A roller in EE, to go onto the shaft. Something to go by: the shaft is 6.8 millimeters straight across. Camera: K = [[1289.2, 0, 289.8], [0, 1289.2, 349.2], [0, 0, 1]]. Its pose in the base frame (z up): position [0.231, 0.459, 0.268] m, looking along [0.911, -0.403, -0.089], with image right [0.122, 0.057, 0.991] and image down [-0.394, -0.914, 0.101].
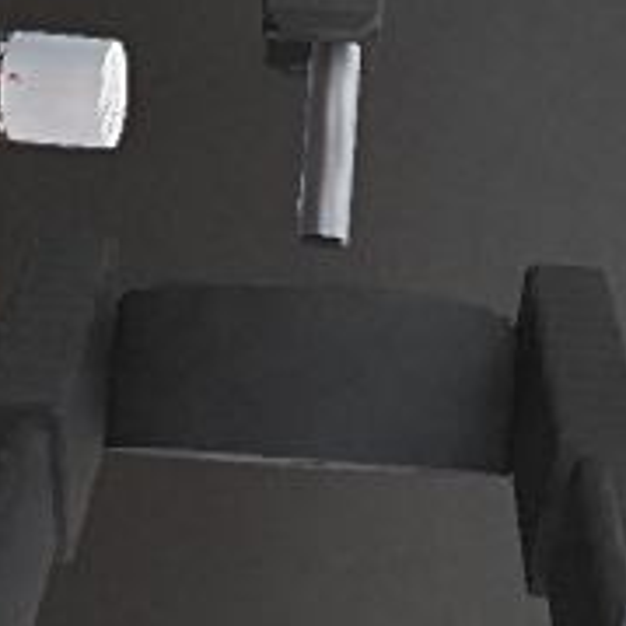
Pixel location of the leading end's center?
(317, 313)

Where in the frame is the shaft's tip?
(322, 244)

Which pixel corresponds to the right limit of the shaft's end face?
(343, 245)

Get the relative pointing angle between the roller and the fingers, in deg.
48

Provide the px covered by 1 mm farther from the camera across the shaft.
1.5

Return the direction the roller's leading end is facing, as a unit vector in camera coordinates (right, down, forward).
[0.07, -0.99, 0.11]

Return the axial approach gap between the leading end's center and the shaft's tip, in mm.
9.3

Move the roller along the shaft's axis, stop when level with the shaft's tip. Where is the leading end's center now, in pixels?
(322, 244)

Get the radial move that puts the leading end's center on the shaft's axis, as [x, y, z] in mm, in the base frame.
[0.0, 0.0, 0.0]

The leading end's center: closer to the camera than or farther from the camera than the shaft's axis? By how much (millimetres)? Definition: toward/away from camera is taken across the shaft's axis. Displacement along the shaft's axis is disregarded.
Can't tell exactly from this view: somewhere between 5.0 mm closer and 6.0 mm farther. A closer look or another angle would help.

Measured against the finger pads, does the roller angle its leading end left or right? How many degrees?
0°

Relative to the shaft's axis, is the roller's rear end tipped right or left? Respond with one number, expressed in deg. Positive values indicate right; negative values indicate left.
0

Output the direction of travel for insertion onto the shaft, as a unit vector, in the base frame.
[0.50, 0.86, -0.04]

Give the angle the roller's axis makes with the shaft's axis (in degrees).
0
